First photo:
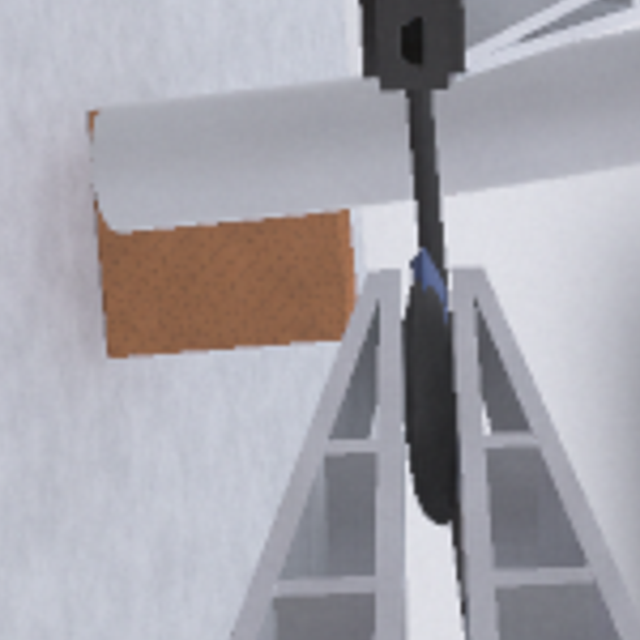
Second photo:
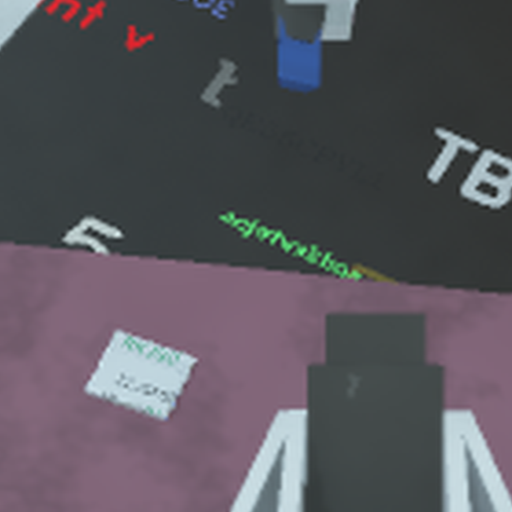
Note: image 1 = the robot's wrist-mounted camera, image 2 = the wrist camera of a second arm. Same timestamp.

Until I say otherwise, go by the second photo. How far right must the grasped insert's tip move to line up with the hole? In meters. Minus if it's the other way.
0.008
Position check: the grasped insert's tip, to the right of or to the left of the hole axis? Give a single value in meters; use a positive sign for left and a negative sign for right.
0.008
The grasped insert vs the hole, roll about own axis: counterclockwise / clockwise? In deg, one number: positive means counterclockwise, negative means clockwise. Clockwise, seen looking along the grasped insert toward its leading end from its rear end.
23
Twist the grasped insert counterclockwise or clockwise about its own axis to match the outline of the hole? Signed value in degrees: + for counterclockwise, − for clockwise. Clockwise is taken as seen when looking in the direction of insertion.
-23
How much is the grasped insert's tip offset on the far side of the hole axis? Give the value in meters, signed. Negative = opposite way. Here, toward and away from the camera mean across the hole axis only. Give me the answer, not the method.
0.000
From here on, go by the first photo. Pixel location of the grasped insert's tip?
[426, 270]
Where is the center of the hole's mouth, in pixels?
[412, 43]
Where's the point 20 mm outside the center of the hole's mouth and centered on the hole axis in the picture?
[415, 147]
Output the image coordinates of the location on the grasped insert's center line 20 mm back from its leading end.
[430, 409]
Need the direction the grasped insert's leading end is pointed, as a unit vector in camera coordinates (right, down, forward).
[-0.08, -0.40, 0.92]
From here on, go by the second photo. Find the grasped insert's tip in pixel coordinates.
[296, 85]
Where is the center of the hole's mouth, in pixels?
[376, 328]
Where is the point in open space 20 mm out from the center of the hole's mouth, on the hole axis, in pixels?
[377, 141]
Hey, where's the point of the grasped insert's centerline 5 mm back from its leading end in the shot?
[297, 42]
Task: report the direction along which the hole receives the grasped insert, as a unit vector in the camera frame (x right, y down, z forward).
[0.02, 0.88, -0.48]
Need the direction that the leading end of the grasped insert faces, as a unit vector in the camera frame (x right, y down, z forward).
[0.02, 0.88, -0.48]
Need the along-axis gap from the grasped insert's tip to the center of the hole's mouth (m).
0.026
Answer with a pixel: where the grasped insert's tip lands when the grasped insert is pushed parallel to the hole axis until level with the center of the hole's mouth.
[288, 325]
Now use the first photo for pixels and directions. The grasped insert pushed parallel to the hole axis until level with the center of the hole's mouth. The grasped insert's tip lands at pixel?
[422, 125]
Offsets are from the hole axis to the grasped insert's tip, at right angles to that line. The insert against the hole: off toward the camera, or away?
away
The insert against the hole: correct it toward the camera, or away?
toward the camera
